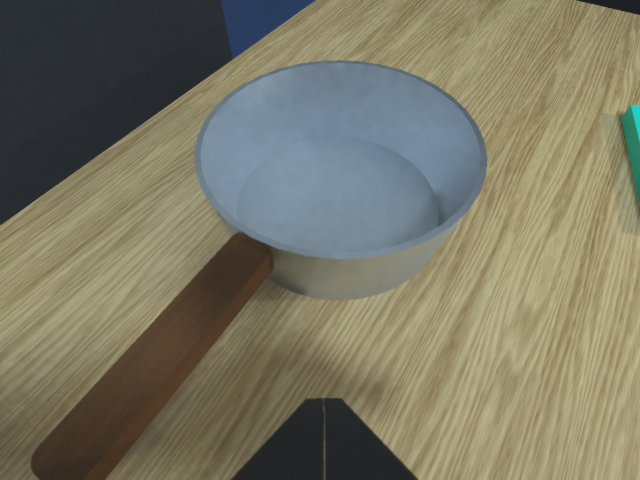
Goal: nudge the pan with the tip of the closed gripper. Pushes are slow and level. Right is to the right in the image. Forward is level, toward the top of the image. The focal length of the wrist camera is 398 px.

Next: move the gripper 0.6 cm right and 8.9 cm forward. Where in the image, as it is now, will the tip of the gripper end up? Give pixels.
(334, 225)

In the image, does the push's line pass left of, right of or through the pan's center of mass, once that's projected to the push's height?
Through it

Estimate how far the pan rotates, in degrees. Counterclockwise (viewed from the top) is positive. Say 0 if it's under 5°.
0
